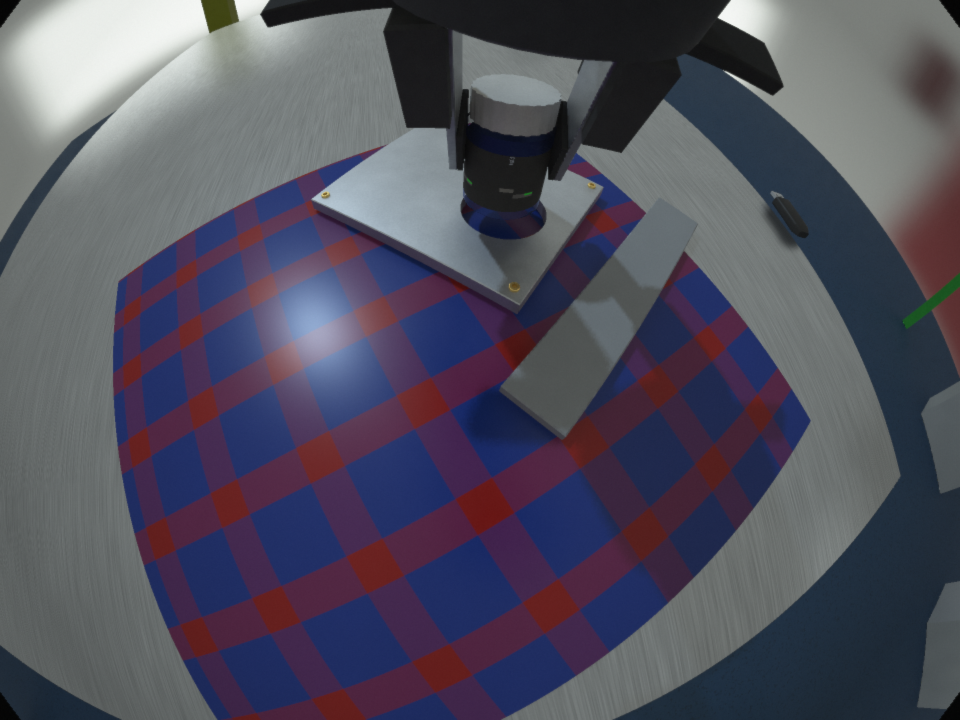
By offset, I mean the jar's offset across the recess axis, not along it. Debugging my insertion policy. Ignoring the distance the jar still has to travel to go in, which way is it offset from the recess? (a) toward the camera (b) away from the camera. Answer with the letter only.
b
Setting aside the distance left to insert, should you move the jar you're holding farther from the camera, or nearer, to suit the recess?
Nearer
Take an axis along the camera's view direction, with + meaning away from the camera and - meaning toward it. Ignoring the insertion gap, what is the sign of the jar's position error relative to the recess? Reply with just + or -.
+
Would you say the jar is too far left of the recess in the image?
Yes
